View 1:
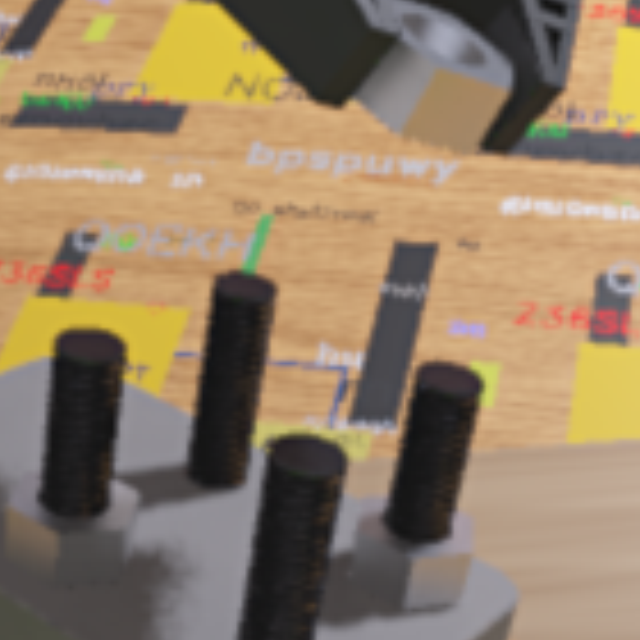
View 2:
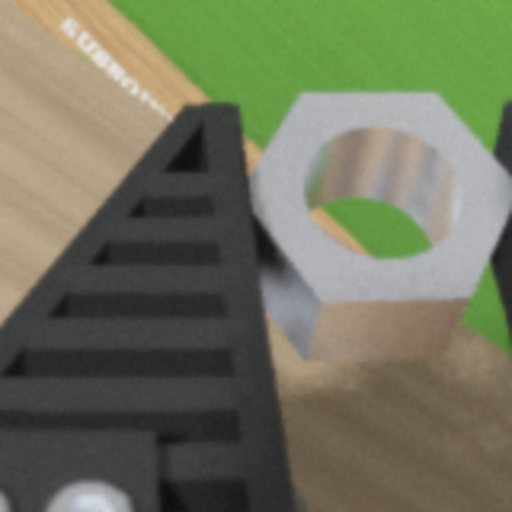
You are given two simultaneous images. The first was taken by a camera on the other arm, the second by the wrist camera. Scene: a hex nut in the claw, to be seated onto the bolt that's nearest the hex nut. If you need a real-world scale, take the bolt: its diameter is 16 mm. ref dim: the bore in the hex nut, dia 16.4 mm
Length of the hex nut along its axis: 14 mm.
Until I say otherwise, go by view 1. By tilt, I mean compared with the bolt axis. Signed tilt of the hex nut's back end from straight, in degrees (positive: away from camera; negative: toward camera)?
-5°
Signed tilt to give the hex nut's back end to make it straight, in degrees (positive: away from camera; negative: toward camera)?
+5°
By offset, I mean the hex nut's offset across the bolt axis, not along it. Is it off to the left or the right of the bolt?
right
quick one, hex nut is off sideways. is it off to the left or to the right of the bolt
to the right
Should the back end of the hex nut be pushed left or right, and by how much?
Left, 17°
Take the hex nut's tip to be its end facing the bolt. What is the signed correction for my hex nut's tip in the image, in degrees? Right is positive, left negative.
17°
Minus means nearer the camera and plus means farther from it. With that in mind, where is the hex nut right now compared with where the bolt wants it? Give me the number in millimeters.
+3 mm
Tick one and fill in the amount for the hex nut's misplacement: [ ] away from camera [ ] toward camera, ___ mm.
Away from camera, 3 mm
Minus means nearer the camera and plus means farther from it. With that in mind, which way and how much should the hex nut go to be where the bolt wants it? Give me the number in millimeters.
-3 mm
